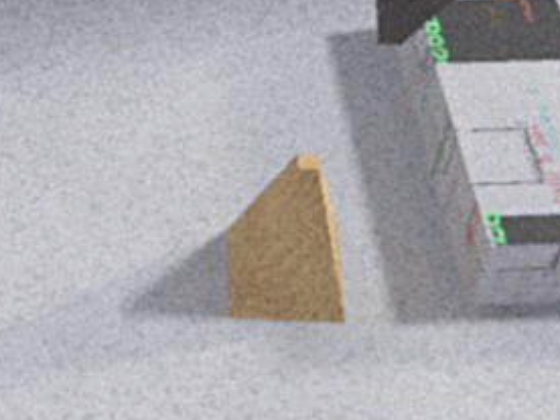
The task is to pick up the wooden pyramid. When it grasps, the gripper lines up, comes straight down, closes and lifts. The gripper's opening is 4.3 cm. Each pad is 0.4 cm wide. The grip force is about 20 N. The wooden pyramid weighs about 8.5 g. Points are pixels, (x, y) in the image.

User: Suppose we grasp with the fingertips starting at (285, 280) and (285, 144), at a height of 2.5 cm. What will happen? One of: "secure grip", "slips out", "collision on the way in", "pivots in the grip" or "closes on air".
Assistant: secure grip
